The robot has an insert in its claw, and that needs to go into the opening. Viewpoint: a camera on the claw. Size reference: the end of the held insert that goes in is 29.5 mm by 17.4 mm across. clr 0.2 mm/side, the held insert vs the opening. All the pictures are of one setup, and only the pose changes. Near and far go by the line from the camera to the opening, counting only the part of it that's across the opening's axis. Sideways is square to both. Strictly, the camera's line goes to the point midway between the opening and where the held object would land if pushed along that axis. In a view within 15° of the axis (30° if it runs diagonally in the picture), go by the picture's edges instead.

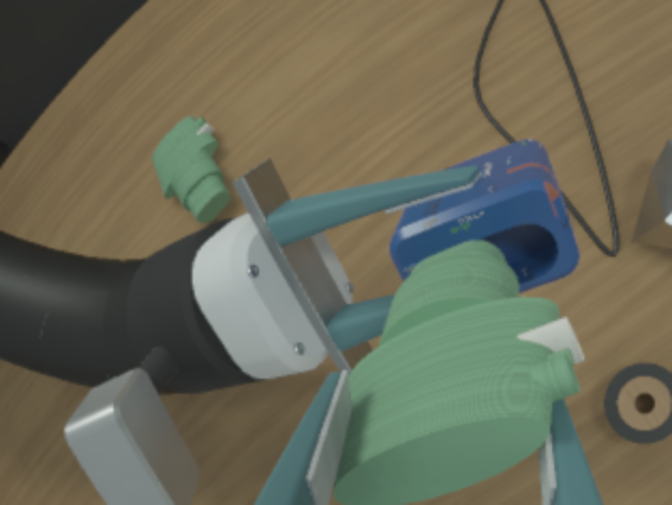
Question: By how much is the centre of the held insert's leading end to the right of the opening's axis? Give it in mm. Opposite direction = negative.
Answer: -14
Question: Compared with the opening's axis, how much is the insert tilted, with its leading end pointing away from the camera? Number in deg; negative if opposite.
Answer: 0
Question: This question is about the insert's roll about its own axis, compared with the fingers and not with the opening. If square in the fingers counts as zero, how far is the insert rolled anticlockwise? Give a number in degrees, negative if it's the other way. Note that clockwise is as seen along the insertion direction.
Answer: 26
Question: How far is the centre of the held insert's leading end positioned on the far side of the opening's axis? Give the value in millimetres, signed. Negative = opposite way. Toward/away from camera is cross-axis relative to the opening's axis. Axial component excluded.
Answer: 5
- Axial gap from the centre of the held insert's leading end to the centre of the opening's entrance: 0 mm

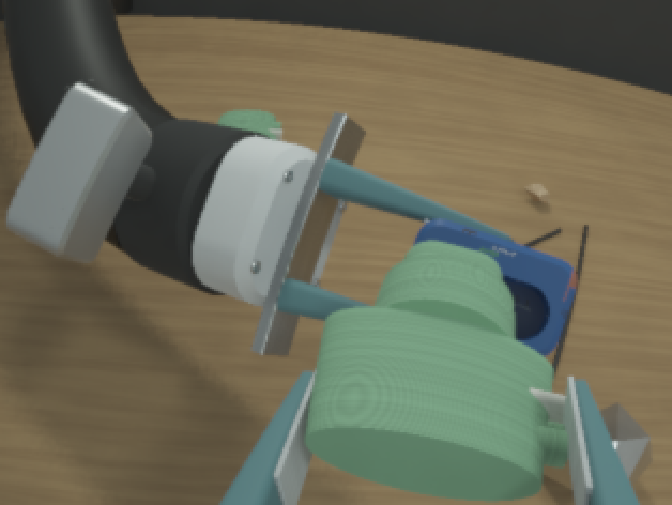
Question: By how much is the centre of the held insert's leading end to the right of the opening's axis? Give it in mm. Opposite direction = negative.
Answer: -15
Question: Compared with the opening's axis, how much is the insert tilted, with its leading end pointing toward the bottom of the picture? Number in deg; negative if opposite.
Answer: -30
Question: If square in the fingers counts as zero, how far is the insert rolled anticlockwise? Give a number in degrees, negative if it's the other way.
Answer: -13
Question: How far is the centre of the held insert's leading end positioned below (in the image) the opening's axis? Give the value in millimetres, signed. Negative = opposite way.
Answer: -10
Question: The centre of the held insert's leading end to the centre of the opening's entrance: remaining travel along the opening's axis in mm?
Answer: Can't tell exactly from nearly end-on: roughly 0 to 11 mm. A side view would settle it.

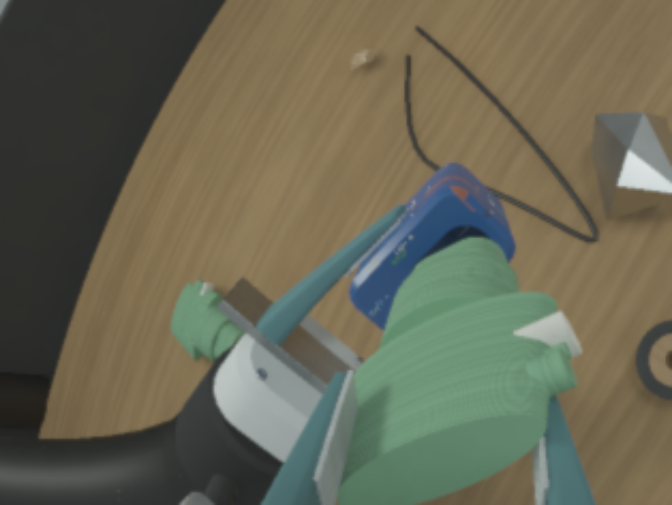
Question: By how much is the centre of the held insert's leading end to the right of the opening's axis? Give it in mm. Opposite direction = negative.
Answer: 2
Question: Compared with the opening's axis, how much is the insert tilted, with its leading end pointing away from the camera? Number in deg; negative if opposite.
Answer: -7
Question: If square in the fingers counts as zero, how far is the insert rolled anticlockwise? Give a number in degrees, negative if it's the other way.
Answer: 30
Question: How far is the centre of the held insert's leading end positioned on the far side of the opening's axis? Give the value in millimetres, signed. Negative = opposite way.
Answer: -2
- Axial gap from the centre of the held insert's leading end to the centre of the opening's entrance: 13 mm

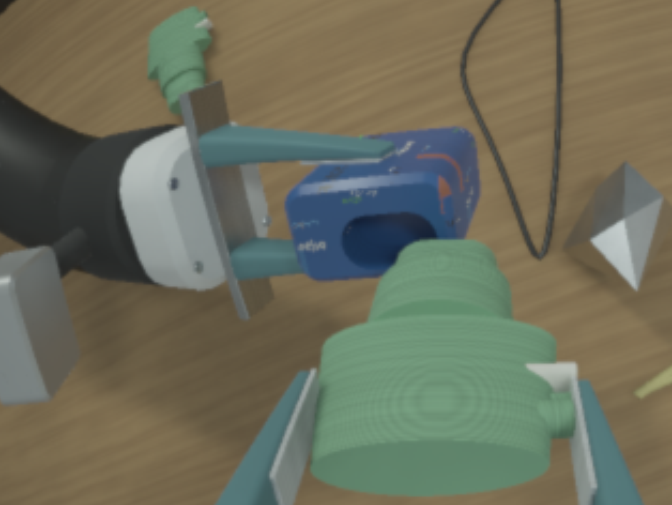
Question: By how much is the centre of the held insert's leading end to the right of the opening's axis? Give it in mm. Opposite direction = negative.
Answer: 18
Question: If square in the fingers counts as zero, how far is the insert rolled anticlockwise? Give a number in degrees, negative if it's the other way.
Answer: 3
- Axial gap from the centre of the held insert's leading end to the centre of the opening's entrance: 3 mm

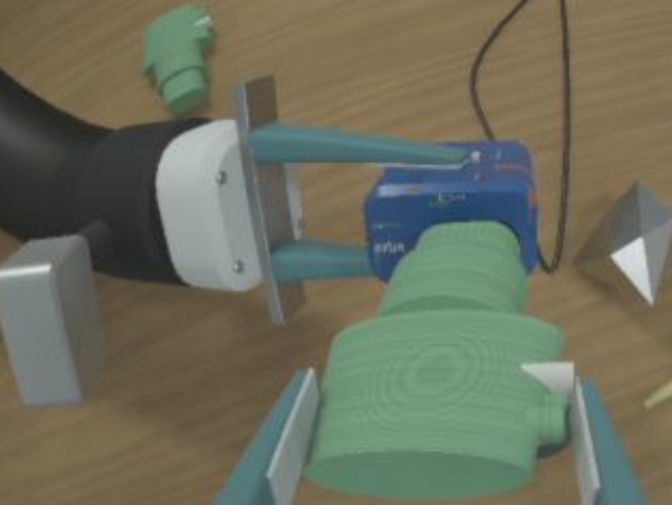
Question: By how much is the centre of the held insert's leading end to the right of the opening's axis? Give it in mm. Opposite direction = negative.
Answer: -1
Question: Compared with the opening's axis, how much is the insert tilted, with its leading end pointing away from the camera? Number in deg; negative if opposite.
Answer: -8
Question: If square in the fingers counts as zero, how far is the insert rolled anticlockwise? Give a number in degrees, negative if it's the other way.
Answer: 9
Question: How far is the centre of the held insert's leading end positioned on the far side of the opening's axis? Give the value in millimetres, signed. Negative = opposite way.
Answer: -3
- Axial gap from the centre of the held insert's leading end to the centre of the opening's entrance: 8 mm

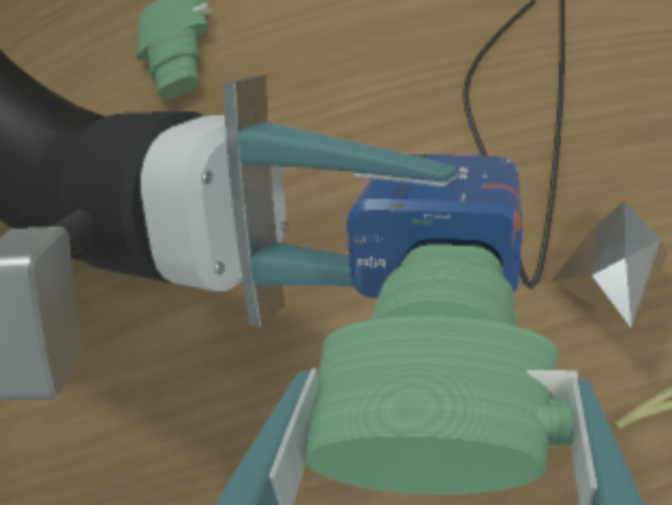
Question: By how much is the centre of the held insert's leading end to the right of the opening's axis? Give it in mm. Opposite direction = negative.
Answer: 0
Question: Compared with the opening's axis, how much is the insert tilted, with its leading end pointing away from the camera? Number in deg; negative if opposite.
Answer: 0
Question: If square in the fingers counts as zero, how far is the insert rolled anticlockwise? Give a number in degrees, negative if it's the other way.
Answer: 0
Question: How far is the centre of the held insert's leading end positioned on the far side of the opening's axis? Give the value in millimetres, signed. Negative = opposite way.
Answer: 0
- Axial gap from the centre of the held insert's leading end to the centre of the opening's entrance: 4 mm

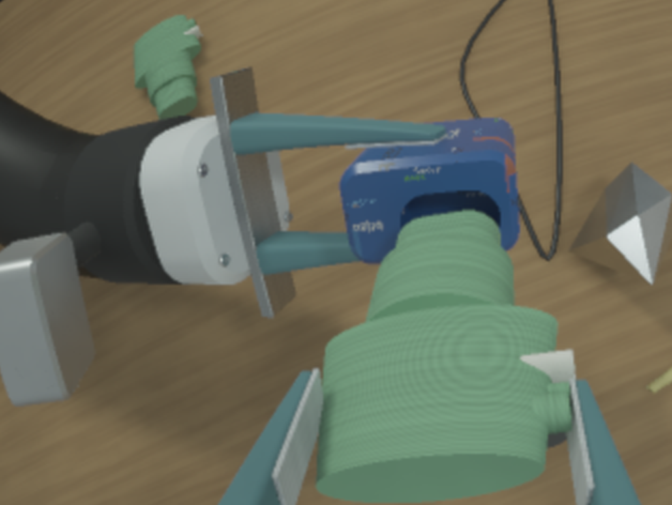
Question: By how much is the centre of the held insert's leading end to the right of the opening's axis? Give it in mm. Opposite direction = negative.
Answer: 1
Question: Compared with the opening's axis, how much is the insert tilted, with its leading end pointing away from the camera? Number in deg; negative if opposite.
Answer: -11
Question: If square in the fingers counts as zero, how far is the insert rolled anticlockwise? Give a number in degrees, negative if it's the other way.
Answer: 11
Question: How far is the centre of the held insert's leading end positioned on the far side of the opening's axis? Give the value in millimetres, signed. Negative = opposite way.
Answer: 3
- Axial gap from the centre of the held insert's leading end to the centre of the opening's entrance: 7 mm

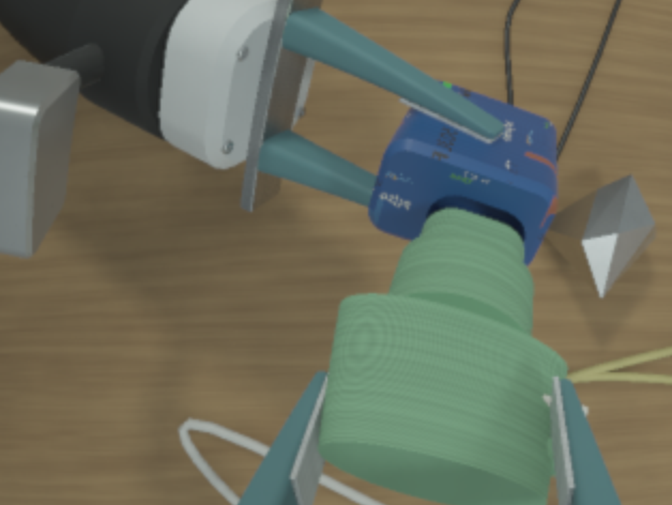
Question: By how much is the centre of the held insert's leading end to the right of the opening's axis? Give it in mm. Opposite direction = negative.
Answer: 0
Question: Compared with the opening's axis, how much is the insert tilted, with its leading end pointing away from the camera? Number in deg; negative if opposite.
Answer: 0
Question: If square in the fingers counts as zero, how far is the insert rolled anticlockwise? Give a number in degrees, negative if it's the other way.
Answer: -17
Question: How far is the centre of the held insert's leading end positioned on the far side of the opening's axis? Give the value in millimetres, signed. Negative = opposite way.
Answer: 0
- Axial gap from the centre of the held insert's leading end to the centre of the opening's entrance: 6 mm
